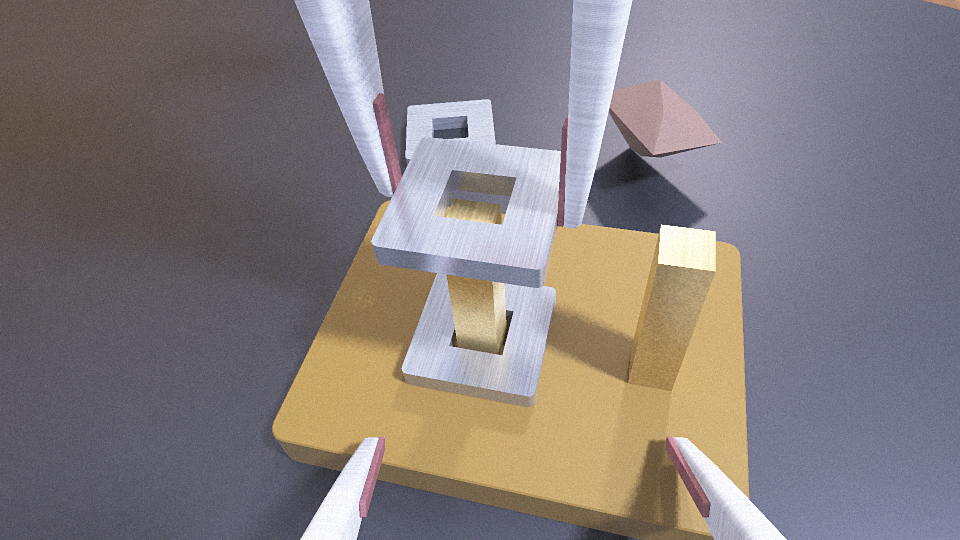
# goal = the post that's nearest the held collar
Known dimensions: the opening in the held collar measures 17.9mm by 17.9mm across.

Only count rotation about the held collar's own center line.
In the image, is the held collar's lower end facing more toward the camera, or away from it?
away
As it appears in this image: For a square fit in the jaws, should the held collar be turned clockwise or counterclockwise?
clockwise
